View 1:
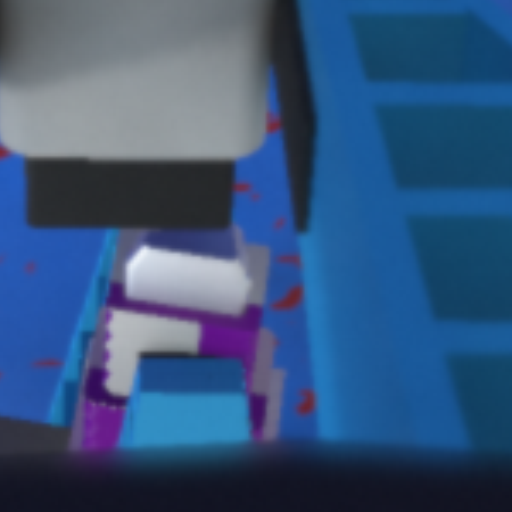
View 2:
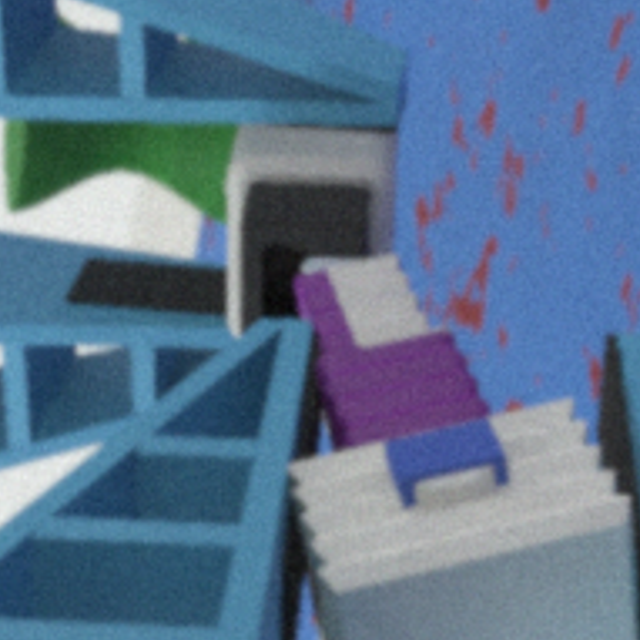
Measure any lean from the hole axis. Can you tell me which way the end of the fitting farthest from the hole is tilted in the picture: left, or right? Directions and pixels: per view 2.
Right
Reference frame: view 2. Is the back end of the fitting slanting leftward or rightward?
It slants rightward.
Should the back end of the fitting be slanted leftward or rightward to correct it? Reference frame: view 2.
It should be slanted leftward.
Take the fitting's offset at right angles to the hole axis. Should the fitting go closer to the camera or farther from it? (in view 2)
Farther
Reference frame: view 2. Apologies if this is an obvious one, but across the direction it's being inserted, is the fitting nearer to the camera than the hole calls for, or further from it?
nearer
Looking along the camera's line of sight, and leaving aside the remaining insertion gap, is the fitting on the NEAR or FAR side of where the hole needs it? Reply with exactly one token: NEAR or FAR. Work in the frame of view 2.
NEAR
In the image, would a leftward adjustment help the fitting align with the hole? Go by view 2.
Yes
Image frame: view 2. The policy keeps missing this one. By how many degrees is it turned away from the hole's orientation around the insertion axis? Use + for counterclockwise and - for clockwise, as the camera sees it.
10°
